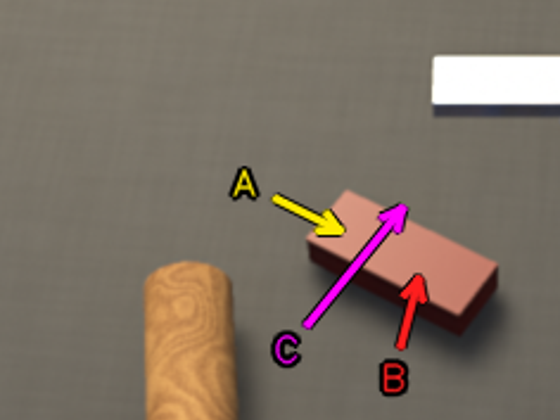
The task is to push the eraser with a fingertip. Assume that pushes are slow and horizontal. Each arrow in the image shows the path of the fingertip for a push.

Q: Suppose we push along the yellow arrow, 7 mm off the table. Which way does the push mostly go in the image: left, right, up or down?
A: right

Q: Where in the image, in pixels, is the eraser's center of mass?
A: (402, 262)

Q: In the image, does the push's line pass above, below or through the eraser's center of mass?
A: Through it

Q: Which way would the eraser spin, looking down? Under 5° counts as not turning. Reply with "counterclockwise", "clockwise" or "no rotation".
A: no rotation
